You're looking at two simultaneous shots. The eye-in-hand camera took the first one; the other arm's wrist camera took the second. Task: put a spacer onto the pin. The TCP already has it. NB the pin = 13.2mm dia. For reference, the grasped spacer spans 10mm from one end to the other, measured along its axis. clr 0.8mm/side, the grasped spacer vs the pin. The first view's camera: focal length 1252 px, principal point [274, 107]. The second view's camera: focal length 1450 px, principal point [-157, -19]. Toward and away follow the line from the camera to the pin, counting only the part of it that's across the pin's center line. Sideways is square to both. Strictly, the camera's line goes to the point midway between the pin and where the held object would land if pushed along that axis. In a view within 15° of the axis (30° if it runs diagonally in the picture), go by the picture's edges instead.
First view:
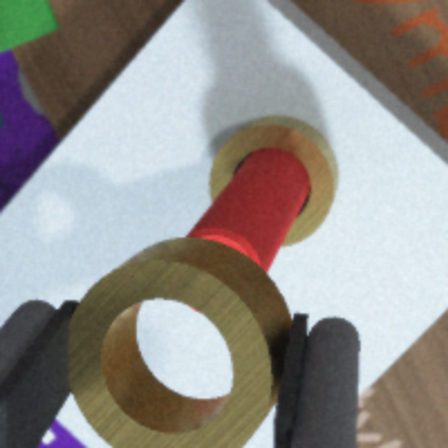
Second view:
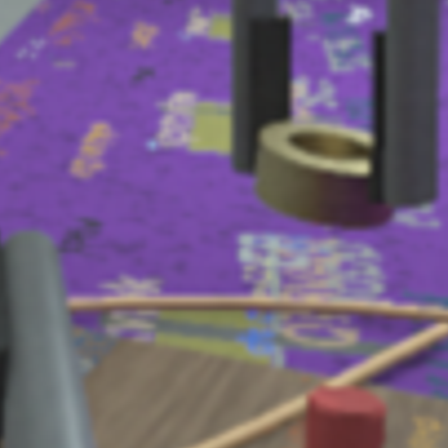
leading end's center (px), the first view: [197, 336]
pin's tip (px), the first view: [214, 274]
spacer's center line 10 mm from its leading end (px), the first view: [166, 366]
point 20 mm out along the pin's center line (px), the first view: [184, 321]
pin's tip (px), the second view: [346, 398]
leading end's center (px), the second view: [322, 202]
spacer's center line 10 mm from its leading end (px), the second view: [331, 147]
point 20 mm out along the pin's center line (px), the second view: [353, 287]
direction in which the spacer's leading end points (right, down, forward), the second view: [-0.07, 0.97, 0.25]
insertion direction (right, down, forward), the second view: [-0.01, 0.99, 0.13]
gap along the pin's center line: 34.2 mm
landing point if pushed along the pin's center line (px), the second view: [311, 393]
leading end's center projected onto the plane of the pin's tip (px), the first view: [247, 251]

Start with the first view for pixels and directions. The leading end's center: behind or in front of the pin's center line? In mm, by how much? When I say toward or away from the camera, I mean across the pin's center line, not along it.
5.4 mm in front

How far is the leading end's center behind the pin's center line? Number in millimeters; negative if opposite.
-5.4

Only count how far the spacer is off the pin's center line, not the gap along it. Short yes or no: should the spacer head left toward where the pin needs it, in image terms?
Yes

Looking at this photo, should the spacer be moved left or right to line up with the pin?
It should be moved left.

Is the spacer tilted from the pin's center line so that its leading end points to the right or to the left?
right

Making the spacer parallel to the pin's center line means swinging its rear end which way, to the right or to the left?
right
